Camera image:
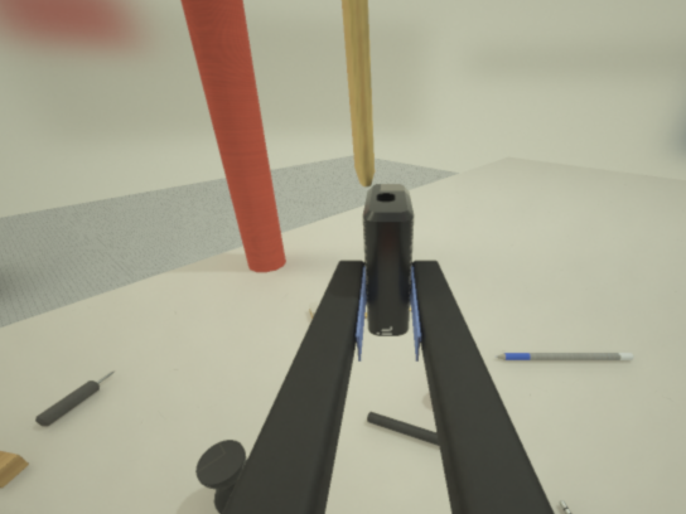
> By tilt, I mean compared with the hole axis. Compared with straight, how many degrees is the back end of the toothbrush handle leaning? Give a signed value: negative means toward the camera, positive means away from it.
-7°
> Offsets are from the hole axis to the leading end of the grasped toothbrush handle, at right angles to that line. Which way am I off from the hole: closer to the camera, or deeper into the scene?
Closer to the camera.
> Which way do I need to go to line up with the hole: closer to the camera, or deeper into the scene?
Deeper into the scene.
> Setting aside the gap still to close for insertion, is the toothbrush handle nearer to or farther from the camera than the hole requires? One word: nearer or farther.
nearer
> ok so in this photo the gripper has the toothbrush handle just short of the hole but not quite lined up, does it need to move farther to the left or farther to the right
farther to the right
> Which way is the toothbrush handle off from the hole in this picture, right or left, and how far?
Left, 6.1 mm
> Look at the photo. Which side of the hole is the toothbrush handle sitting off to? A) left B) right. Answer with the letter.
A
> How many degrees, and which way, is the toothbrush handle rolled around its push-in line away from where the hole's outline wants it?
23° counterclockwise.
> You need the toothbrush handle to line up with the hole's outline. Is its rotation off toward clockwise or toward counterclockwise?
It's off toward counterclockwise.
